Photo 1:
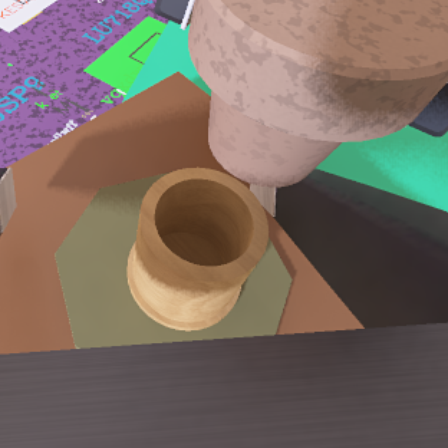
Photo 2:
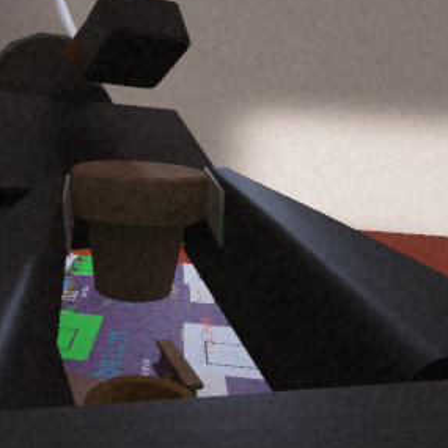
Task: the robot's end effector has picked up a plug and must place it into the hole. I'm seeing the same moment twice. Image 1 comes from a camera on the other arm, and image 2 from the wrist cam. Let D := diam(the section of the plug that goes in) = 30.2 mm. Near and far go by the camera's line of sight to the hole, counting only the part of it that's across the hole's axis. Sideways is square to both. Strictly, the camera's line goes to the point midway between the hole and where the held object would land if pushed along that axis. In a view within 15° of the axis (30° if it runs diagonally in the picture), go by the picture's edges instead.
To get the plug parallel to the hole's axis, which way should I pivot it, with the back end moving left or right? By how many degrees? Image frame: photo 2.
0°
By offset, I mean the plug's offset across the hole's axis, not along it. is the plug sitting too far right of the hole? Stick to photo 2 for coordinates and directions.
no
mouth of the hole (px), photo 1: (204, 219)
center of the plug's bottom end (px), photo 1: (261, 142)
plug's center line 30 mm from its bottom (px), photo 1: (314, 31)
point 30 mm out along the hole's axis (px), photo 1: (226, 161)
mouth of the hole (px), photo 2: (143, 405)
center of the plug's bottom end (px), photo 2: (132, 288)
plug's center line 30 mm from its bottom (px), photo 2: (138, 196)
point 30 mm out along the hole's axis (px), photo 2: (148, 320)
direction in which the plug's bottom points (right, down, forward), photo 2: [-0.05, 0.99, 0.15]
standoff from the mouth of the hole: 41 mm
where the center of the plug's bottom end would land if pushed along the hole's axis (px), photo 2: (126, 404)
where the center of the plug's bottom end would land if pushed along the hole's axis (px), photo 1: (221, 227)
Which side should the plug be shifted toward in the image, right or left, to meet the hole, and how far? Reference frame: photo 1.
Left, 6 mm
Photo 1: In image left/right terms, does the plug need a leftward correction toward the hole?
Yes
